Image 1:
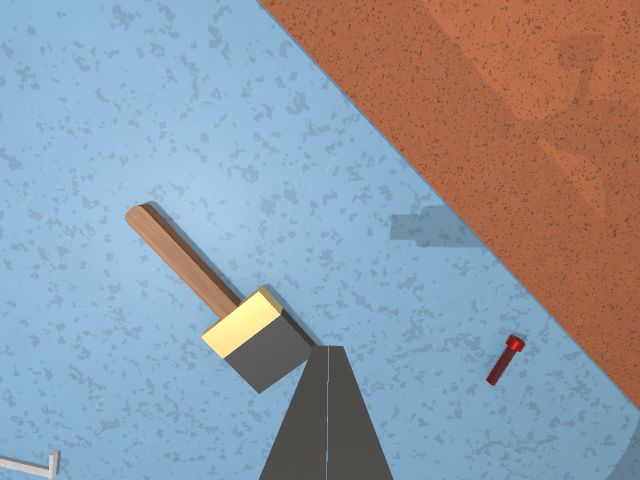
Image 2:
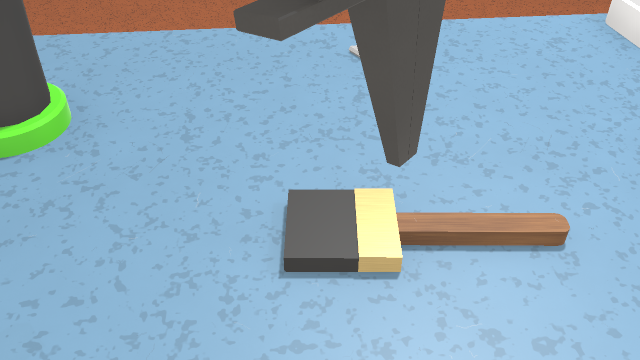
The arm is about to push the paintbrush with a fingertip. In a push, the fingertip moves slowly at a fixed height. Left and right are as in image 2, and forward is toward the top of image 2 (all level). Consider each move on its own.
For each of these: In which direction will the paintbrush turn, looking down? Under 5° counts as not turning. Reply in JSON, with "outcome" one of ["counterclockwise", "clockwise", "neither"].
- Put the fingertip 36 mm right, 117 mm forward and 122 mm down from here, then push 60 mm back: {"outcome": "clockwise"}
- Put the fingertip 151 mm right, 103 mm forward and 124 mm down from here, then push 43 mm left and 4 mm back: {"outcome": "neither"}
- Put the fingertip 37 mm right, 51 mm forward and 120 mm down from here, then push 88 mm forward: {"outcome": "counterclockwise"}
